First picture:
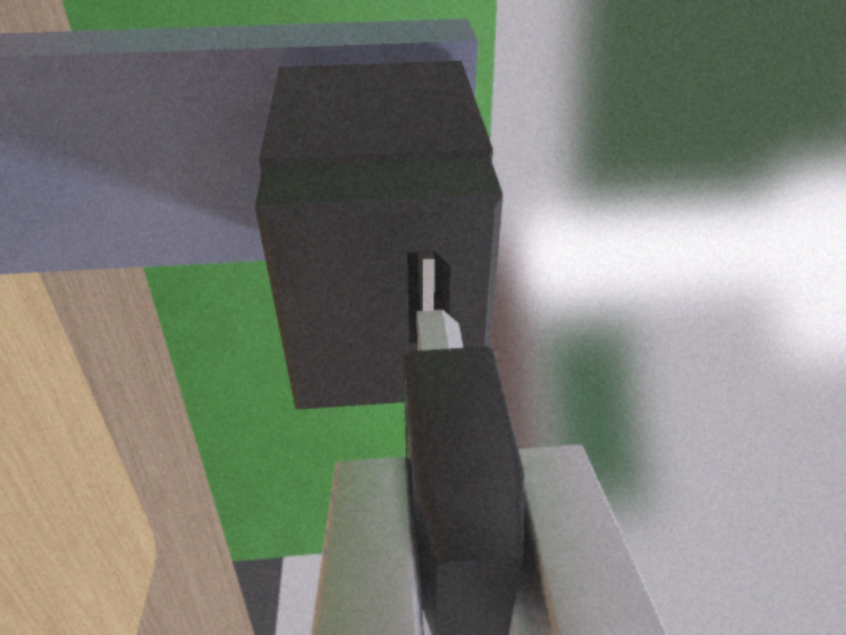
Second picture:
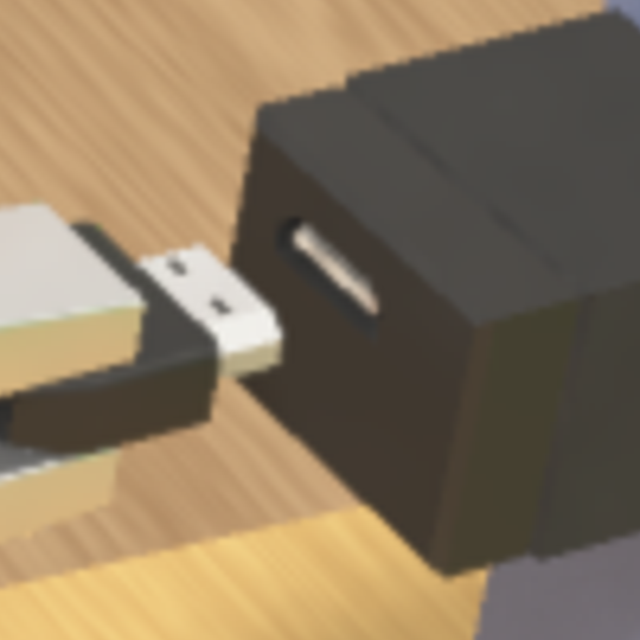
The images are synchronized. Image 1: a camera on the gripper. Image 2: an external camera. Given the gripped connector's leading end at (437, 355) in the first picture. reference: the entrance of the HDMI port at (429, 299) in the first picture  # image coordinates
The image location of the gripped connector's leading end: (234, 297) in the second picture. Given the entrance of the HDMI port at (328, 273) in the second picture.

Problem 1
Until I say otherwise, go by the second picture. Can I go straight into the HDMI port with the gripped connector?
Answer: Yes. It's lined up and straight, so guide it straight in.
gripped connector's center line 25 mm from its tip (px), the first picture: (468, 561)
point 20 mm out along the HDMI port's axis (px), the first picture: (447, 423)
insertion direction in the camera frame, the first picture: [-0.08, -0.65, 0.75]
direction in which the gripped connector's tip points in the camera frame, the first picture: [-0.09, -0.66, 0.75]
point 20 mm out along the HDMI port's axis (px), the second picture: (141, 321)
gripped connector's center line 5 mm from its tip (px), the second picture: (187, 309)
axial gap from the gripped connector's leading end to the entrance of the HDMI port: 0.0101 m
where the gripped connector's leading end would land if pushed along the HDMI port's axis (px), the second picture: (327, 272)
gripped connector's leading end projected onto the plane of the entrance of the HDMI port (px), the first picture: (429, 299)
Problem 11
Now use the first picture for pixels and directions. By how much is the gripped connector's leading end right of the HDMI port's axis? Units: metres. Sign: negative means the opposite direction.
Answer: 0.0000
